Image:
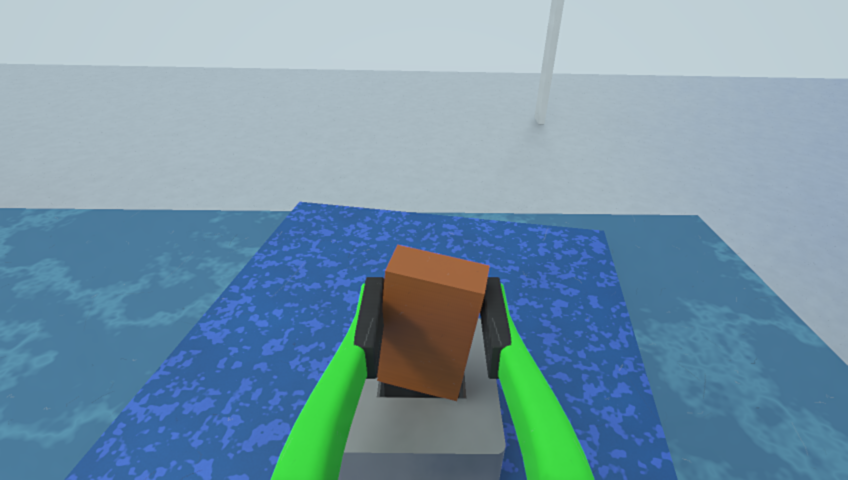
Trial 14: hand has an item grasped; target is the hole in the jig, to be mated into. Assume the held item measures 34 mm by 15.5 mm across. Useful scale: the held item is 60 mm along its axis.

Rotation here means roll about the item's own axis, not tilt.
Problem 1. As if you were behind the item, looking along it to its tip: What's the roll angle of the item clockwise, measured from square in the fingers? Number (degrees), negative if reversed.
12.2
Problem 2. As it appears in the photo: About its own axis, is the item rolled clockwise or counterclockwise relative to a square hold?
clockwise
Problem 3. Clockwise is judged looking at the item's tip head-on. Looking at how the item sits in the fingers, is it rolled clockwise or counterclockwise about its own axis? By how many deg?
12.2° counterclockwise
